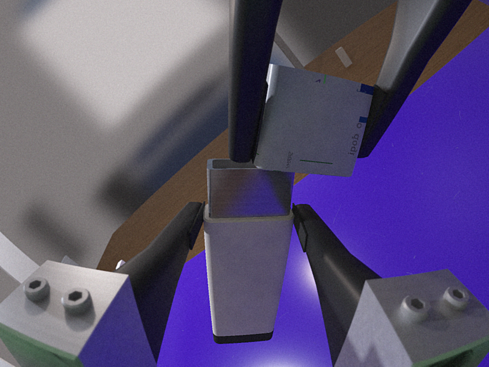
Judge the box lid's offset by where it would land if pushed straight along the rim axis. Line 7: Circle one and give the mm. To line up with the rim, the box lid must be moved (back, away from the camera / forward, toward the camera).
Back, away from the camera, 2.3 mm
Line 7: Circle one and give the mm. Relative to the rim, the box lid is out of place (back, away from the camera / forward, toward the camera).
Forward, toward the camera, 2.3 mm
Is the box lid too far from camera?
No
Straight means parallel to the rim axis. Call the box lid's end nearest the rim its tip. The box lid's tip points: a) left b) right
a
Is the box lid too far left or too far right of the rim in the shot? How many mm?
Right, 17.4 mm
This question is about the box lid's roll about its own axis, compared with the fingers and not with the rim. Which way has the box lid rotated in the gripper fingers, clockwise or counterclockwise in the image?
Clockwise
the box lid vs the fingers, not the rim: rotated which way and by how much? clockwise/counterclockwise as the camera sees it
clockwise, 4.9°
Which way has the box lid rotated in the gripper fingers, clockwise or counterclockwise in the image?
Clockwise
